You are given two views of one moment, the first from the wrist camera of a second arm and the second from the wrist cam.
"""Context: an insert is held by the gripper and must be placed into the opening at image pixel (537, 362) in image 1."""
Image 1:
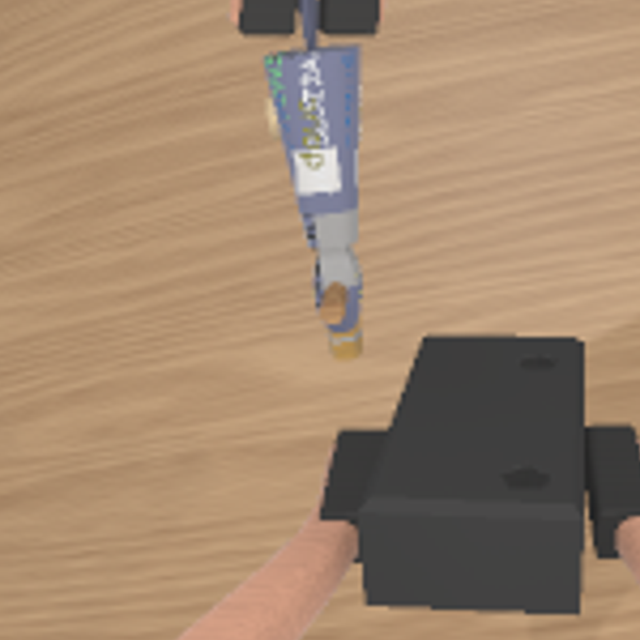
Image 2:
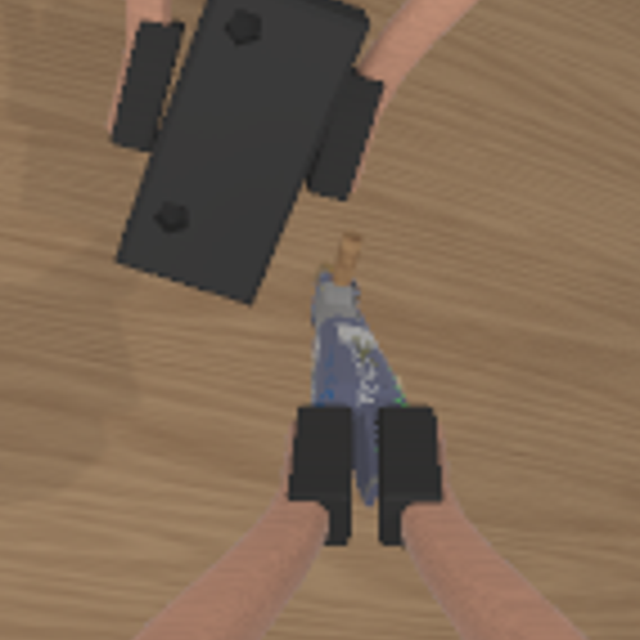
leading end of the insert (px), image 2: (328, 273)

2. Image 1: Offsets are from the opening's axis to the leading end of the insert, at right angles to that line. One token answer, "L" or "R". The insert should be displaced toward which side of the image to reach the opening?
R

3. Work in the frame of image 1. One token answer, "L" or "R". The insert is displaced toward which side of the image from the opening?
L

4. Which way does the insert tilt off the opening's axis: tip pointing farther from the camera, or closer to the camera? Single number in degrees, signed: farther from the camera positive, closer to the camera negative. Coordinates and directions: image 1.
-1

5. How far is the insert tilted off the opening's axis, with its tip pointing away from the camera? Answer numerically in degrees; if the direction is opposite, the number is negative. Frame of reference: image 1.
-1

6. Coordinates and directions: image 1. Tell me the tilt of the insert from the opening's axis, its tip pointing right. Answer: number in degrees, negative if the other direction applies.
+3

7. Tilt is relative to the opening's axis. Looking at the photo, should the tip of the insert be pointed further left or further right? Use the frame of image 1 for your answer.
It should be pointed further left.
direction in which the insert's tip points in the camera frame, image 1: [0.07, 0.89, 0.45]

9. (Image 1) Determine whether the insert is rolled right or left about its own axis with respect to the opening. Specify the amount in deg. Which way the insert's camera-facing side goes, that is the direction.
Can't tell exactly from this view: somewhere between 14° left and 25° right. I'd look again from closer, or from another side.

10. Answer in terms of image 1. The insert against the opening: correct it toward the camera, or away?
toward the camera
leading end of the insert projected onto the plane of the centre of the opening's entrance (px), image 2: (328, 272)
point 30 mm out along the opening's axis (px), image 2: (157, 289)
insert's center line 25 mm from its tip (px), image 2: (341, 339)
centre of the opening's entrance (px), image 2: (172, 219)
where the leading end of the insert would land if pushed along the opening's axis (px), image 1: (346, 356)
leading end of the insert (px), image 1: (346, 355)
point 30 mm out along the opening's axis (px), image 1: (539, 183)
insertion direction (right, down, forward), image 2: [-0.06, -0.56, 0.83]
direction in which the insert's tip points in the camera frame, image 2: [-0.11, -0.59, 0.80]
